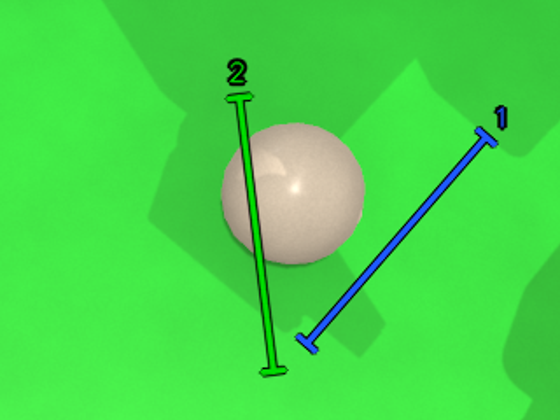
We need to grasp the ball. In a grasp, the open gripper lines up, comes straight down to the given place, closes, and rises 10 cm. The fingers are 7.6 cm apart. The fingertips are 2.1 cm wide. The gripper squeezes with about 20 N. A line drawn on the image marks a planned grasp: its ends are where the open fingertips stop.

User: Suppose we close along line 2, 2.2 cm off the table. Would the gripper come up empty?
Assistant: No
